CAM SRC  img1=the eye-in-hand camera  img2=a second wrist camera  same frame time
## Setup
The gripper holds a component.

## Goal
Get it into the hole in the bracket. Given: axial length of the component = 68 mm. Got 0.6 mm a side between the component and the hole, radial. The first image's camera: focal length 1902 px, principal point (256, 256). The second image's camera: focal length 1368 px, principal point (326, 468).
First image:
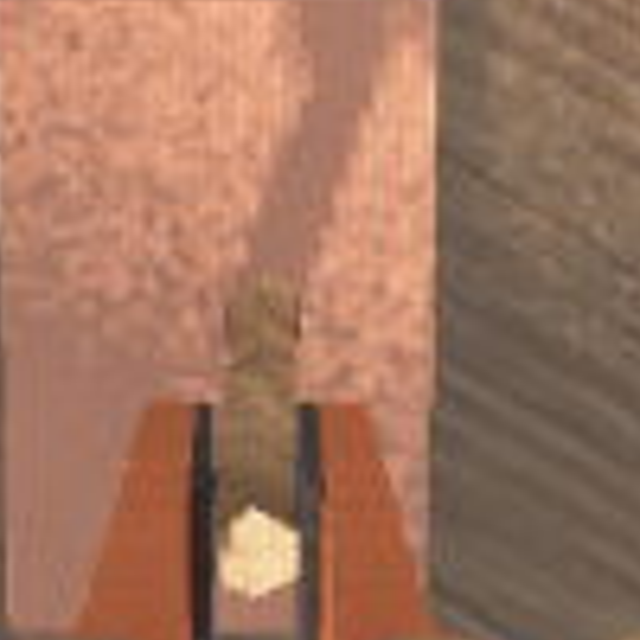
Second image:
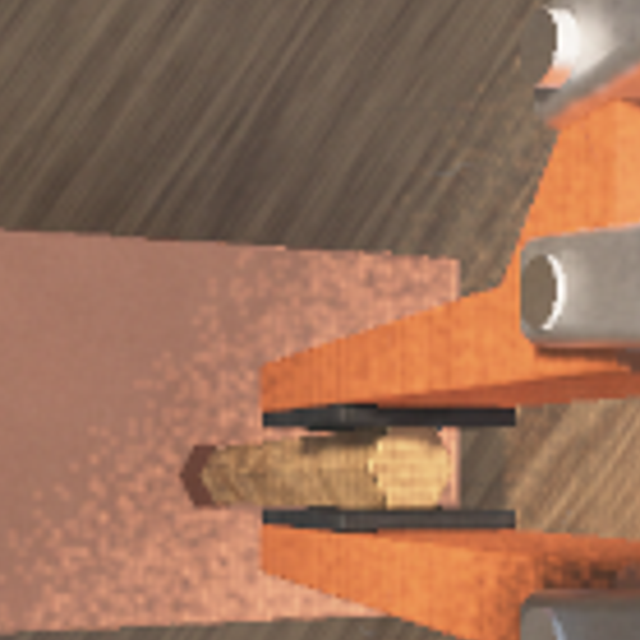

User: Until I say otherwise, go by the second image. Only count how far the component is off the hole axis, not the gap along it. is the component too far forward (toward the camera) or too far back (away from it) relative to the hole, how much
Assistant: too far back, 1.9 mm
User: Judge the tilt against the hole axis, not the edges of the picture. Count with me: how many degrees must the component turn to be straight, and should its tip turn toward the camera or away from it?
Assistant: 4 degrees, toward the camera.
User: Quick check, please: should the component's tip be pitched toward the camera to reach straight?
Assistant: Yes
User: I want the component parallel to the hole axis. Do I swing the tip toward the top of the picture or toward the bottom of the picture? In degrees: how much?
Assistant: 1 degree up
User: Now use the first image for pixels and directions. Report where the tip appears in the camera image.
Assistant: (263, 307)
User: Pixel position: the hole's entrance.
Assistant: (264, 317)
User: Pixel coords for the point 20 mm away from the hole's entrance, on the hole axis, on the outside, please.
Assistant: (265, 364)
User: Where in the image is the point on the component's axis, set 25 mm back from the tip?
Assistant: (261, 379)
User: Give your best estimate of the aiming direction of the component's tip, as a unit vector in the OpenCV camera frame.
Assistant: [0.02, -0.30, 0.95]
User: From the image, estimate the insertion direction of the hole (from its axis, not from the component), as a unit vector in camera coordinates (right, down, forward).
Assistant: [0.00, -0.24, 0.97]
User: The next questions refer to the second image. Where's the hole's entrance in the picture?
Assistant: (213, 475)
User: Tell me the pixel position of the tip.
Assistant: (230, 475)
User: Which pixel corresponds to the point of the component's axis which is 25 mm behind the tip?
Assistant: (281, 473)
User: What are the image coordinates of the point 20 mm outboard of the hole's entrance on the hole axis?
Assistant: (259, 476)
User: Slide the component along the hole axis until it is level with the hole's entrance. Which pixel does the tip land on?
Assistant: (226, 475)
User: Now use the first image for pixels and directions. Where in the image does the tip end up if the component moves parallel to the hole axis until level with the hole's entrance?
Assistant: (263, 302)
